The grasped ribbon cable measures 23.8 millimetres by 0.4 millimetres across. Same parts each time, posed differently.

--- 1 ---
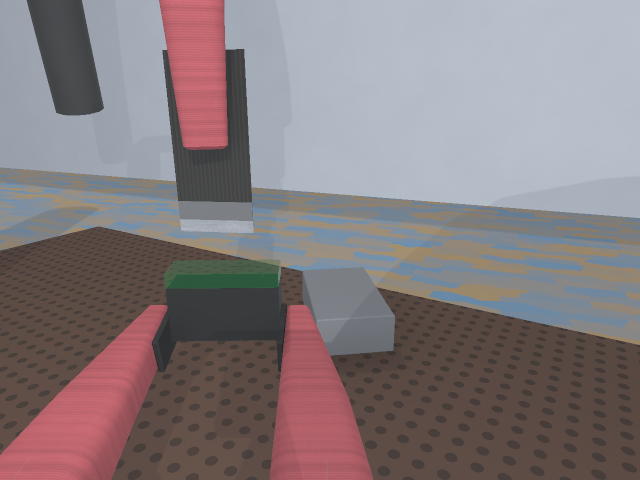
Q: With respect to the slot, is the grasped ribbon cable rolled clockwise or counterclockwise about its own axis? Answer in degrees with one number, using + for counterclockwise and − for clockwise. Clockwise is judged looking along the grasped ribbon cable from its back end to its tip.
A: -7
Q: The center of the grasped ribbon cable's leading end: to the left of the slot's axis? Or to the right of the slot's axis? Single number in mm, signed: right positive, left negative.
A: -1.3

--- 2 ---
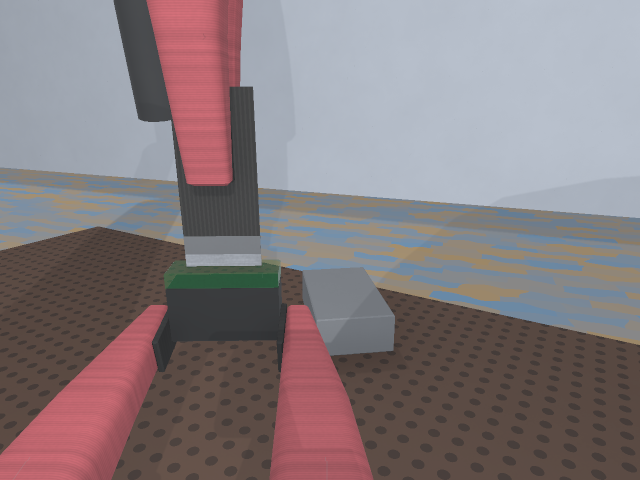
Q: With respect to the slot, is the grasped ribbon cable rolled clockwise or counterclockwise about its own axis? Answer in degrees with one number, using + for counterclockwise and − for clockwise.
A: 0
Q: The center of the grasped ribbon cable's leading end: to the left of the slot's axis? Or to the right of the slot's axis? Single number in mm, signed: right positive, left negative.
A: 0.0

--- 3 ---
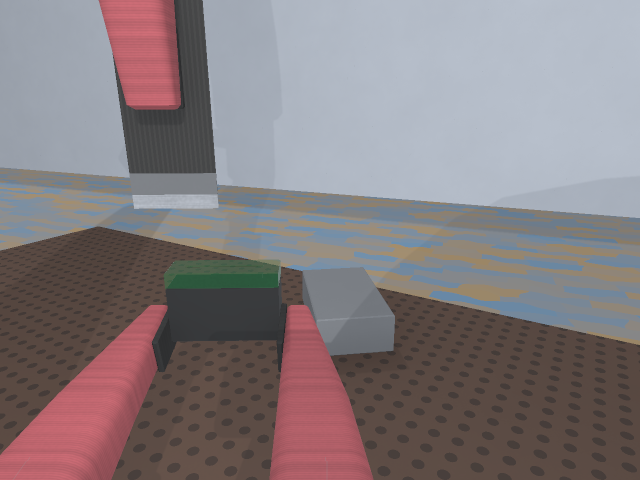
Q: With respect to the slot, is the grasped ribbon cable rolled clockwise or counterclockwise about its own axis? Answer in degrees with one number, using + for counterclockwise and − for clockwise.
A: 0
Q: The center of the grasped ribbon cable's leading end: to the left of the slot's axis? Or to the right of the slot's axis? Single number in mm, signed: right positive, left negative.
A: -12.2

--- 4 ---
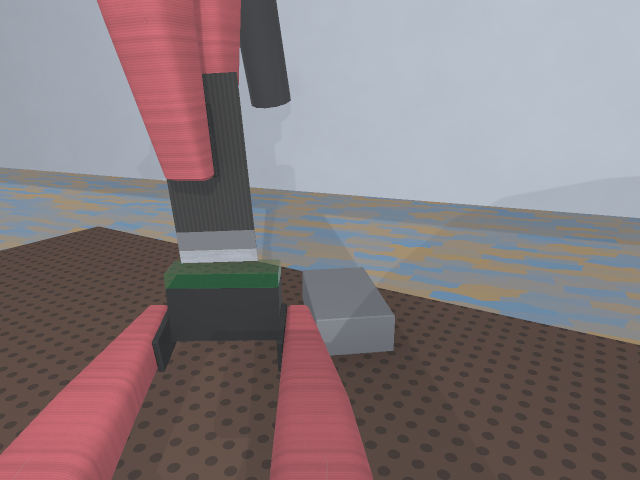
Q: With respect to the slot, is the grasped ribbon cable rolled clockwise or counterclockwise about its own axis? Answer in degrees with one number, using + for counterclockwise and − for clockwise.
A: -3
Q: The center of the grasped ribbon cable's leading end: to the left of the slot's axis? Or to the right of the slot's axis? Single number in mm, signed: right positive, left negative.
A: -1.3

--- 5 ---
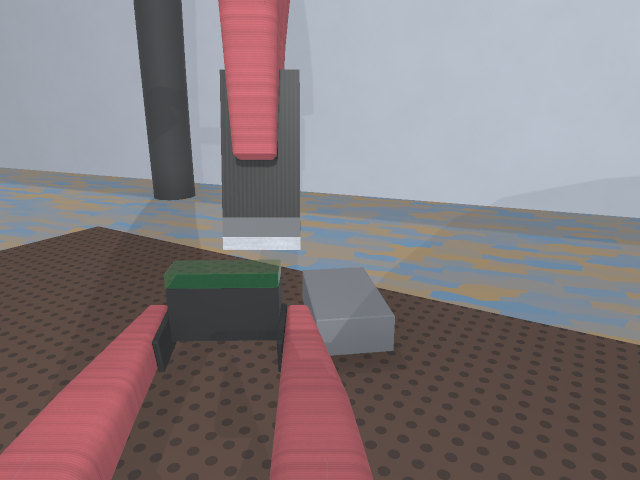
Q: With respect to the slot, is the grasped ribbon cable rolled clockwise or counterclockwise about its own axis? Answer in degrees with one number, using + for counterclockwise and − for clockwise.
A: 0
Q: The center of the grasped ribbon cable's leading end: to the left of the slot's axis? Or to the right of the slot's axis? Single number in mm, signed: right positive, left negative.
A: 11.9

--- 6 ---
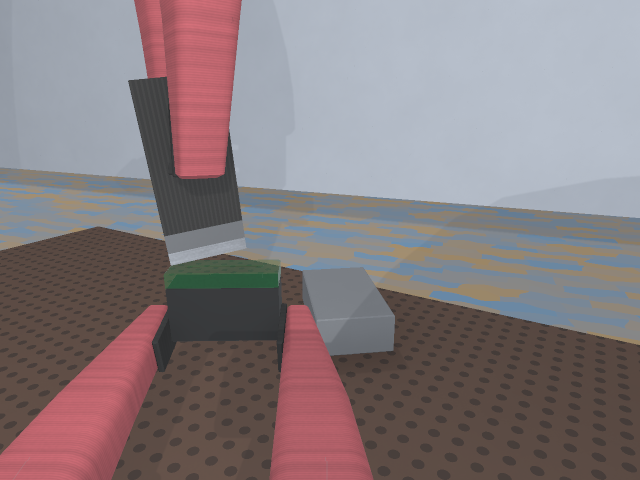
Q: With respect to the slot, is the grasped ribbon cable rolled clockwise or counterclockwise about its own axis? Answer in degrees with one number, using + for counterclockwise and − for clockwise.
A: 22
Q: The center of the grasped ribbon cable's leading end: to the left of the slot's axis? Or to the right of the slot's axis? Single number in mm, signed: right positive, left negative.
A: -4.3

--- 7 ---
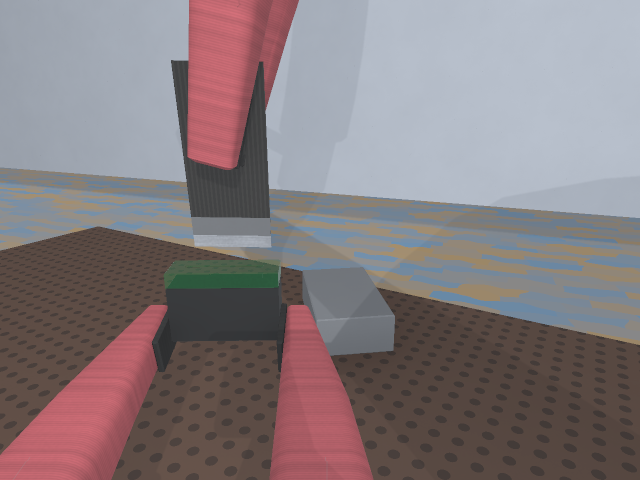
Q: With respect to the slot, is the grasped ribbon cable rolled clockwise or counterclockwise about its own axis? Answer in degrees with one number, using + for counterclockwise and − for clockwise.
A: -1
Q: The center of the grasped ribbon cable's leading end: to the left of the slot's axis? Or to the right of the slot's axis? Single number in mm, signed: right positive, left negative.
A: 3.2

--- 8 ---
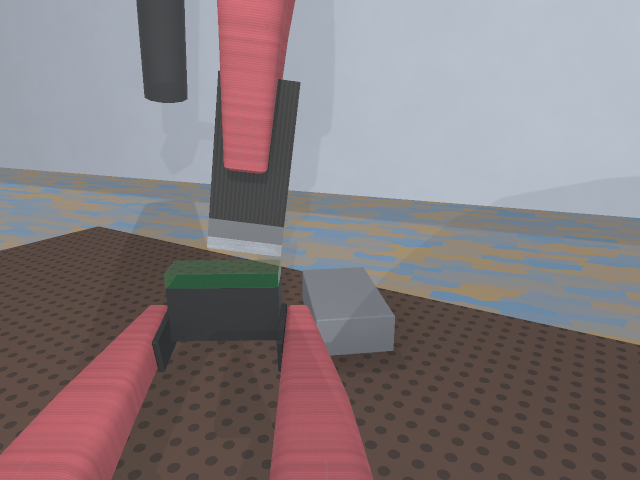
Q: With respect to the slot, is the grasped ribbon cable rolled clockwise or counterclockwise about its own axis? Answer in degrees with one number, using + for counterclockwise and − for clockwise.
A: 0
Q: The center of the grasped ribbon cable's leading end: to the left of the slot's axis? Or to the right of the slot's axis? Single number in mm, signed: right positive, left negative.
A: 6.5
